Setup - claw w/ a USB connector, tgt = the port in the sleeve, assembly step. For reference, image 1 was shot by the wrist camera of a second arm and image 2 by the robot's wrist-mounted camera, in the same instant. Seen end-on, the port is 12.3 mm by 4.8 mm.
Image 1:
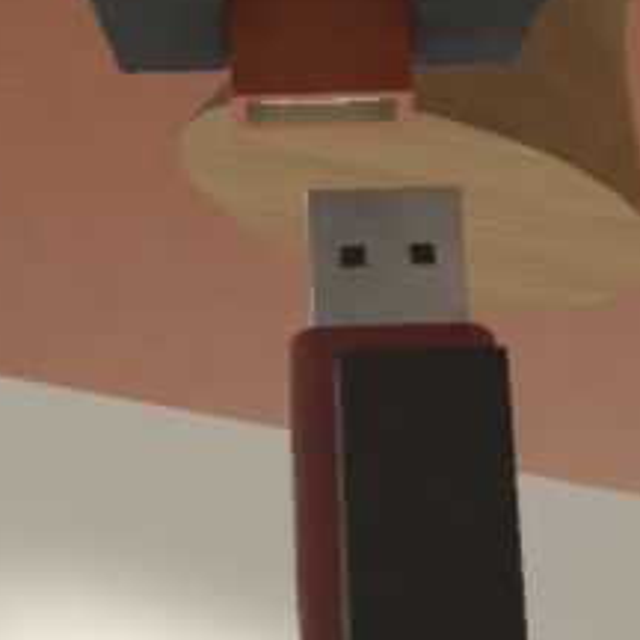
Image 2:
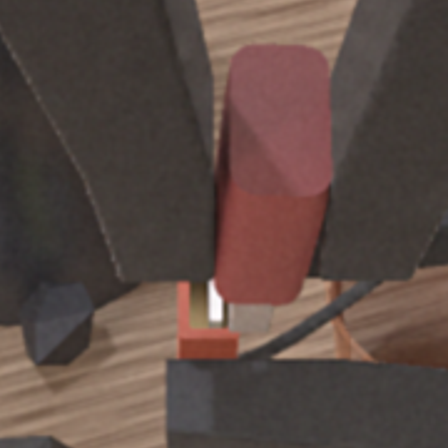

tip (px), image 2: [247, 283]
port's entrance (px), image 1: [321, 112]
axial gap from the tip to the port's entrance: 9.2 mm
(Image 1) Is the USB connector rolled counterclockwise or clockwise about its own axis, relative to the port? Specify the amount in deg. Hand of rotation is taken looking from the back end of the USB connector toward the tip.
0°
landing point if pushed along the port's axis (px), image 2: [244, 314]
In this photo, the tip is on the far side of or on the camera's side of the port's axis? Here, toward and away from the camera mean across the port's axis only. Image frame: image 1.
camera's side
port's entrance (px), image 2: [208, 279]
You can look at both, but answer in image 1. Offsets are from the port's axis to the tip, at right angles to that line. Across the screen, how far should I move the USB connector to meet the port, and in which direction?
4.7 mm to the left
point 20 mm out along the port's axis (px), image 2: [212, 204]
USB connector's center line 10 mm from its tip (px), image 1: [388, 318]
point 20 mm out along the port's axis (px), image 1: [329, 346]
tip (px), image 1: [382, 198]
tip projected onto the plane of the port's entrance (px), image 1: [377, 89]
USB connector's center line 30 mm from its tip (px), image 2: [273, 157]
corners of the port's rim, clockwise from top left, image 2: [188, 232], [228, 232], [229, 328], [188, 328]
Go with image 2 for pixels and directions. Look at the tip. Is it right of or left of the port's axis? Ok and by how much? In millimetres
right, 4.6 mm
